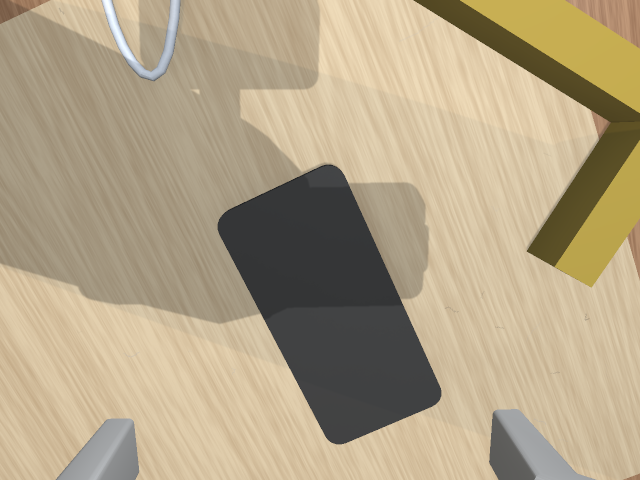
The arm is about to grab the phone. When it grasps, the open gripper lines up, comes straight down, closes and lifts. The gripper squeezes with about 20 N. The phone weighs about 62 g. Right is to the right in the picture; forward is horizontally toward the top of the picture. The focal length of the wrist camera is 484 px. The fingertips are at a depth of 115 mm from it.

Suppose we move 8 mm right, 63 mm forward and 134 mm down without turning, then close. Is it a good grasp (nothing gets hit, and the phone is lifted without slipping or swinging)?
No
